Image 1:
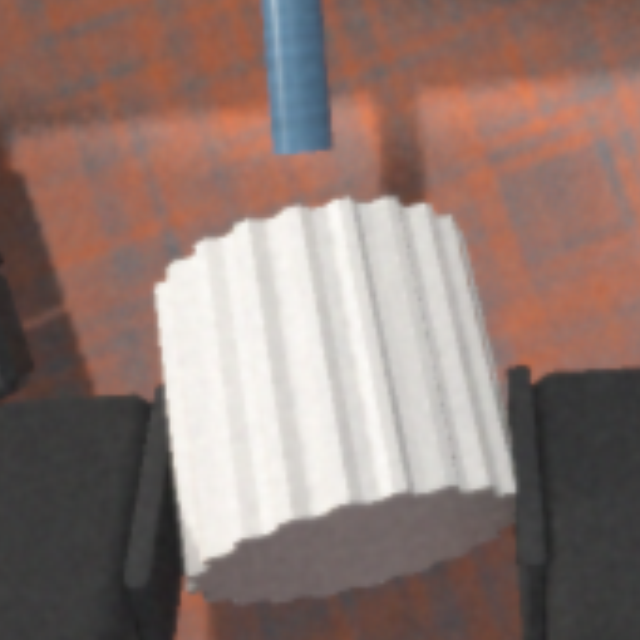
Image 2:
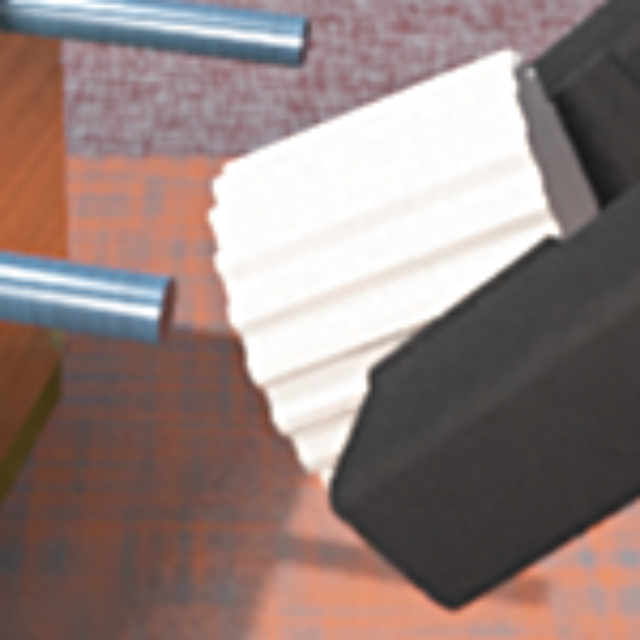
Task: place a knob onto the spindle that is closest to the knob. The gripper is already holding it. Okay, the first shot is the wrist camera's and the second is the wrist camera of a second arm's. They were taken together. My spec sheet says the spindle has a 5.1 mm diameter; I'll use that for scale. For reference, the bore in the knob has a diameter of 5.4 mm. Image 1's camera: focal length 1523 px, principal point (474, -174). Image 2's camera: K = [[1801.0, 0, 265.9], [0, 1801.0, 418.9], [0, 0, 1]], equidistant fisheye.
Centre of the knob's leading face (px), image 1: (312, 270)
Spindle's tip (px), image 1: (303, 151)
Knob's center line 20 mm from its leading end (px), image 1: (355, 521)
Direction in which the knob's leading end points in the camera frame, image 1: [-0.23, -0.77, 0.60]
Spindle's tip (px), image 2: (167, 311)
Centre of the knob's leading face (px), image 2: (297, 330)
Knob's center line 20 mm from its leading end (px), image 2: (555, 232)
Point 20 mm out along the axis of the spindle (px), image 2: (438, 354)
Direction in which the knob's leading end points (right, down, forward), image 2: [-0.89, 0.33, 0.33]
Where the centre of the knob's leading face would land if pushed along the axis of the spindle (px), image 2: (166, 310)
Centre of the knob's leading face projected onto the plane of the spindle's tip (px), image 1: (302, 151)
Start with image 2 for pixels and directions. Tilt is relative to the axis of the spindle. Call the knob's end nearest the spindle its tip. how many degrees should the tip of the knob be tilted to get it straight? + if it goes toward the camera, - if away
+11°
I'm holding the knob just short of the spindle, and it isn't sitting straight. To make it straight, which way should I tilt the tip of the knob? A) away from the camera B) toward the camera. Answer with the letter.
B
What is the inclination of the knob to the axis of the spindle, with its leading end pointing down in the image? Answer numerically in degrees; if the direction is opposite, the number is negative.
28
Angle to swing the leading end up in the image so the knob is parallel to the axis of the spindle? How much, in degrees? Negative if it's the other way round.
28
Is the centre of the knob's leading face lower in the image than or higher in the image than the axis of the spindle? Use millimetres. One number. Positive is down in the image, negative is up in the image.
0
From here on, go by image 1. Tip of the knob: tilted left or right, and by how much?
Left by 5°
